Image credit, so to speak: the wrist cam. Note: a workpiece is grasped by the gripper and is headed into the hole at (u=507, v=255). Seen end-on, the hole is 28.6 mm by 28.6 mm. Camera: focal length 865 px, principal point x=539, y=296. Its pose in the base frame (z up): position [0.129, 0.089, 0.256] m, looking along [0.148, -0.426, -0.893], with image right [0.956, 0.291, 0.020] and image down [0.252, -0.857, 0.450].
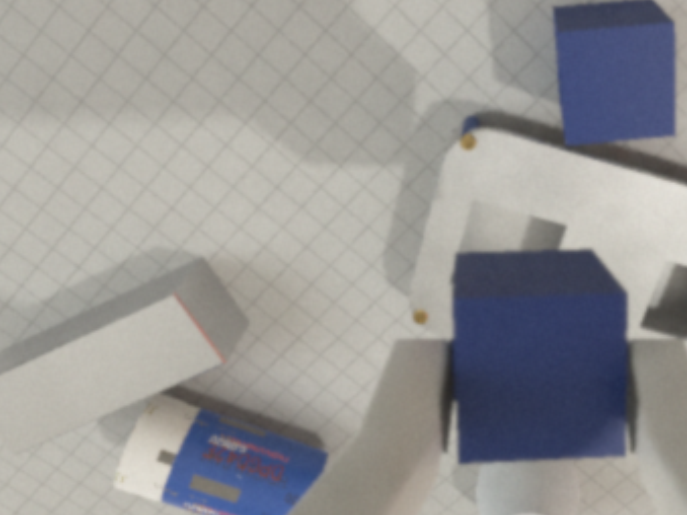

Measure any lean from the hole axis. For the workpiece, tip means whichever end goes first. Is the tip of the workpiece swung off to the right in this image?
No.

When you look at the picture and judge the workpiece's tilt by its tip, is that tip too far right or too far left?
The tip is too far left.

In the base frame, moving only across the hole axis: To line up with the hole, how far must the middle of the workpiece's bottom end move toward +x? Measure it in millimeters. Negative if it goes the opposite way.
0.9

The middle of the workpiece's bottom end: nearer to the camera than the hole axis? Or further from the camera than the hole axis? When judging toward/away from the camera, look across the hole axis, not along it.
nearer

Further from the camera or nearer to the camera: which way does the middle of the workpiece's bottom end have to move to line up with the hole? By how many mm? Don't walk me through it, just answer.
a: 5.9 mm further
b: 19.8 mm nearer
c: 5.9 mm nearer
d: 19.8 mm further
d

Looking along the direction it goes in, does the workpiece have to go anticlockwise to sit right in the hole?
No

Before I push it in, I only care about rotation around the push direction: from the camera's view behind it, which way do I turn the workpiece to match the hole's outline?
Clockwise

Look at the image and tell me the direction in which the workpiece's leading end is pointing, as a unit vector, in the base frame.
[0.01, -0.24, -0.97]

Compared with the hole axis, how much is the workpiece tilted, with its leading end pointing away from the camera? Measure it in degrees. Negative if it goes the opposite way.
14

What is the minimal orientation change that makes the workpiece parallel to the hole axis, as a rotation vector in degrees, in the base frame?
[14, 1, 0]

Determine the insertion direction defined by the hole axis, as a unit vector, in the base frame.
[0.00, 0.00, -1.00]

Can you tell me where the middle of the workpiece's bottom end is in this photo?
x=525, y=316

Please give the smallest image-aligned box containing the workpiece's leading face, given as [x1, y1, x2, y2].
[455, 248, 592, 383]

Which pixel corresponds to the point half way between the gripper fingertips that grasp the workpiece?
x=539, y=361

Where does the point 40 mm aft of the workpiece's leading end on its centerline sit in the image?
x=541, y=377

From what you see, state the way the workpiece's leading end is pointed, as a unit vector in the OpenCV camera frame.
[-0.08, -0.23, 0.97]

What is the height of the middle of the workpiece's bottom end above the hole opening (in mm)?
75.3 mm

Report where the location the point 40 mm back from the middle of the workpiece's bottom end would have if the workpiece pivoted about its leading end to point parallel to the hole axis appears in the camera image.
x=526, y=429

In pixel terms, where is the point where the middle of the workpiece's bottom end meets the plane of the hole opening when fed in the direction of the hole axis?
x=523, y=193
